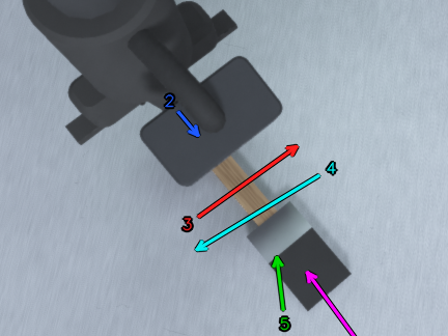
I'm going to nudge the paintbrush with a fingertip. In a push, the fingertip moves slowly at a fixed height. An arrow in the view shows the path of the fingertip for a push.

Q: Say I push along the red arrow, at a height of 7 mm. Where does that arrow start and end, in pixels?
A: From [199, 216] to [296, 146]

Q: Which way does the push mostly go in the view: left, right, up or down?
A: right

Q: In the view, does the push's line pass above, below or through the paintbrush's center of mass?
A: Above it

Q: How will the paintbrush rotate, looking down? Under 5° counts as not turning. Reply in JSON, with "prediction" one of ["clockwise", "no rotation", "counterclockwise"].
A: {"prediction": "clockwise"}
